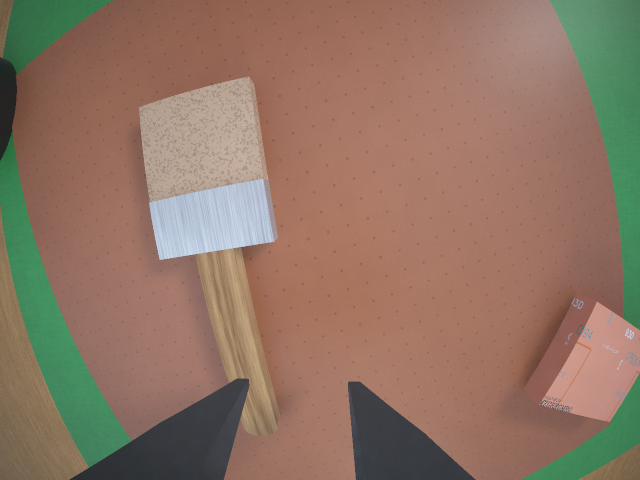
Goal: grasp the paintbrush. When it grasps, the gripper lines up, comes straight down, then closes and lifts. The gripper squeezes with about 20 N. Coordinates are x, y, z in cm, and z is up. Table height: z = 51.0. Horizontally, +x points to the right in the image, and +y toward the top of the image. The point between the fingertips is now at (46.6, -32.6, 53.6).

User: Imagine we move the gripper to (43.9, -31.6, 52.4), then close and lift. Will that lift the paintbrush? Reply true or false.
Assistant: false

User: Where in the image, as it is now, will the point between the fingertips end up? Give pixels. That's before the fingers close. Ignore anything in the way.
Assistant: (238, 350)

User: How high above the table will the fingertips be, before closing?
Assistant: 1.4 cm

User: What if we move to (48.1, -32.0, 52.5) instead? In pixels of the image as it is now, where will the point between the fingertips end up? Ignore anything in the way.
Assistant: (333, 360)

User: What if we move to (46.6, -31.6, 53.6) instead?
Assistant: (297, 364)

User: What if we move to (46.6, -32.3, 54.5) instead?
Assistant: (296, 391)

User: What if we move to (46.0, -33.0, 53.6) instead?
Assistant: (282, 391)

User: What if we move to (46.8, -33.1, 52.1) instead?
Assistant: (303, 377)

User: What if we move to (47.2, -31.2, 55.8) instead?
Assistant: (310, 386)
